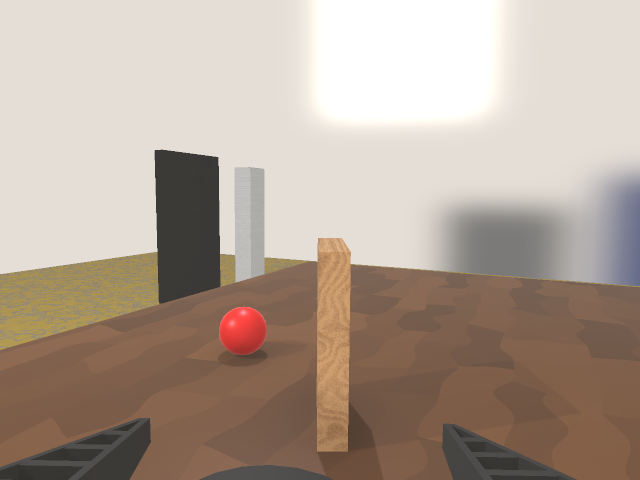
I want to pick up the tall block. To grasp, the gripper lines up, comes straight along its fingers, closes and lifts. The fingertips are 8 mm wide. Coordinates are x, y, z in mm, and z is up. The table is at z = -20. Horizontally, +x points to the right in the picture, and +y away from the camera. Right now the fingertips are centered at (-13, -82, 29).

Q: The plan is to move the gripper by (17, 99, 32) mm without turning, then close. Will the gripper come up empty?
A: No.

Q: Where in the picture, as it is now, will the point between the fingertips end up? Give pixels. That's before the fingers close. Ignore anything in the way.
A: (338, 276)

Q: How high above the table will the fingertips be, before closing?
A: 81 mm

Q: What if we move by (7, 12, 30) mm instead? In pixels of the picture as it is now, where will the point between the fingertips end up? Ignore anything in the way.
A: (319, 328)

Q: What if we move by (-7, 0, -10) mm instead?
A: (273, 464)
